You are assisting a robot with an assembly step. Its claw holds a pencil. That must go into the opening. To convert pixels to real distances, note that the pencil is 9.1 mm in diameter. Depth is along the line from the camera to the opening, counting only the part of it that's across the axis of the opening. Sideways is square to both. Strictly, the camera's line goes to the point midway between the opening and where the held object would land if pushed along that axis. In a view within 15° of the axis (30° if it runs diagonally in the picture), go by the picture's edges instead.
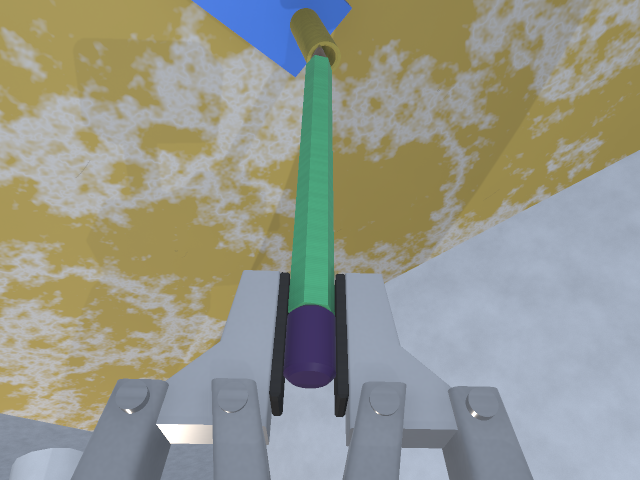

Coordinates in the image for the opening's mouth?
(324, 59)
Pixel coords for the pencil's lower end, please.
(319, 45)
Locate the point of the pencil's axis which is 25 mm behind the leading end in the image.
(318, 78)
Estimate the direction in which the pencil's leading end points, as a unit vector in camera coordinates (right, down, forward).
[0.01, -0.74, 0.67]
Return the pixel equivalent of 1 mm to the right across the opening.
2.7
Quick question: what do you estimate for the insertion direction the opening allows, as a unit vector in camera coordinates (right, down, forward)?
[-0.24, -0.71, 0.66]
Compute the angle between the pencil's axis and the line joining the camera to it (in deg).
24 deg
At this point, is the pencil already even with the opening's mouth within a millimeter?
Yes
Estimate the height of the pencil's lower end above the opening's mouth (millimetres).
0.3 mm
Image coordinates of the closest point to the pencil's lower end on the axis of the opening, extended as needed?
(324, 59)
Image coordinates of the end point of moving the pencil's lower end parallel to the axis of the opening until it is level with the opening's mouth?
(319, 45)
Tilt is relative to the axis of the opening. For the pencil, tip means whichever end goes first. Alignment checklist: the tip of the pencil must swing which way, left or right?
left
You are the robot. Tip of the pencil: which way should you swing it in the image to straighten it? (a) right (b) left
b
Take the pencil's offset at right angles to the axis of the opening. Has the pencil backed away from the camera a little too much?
No
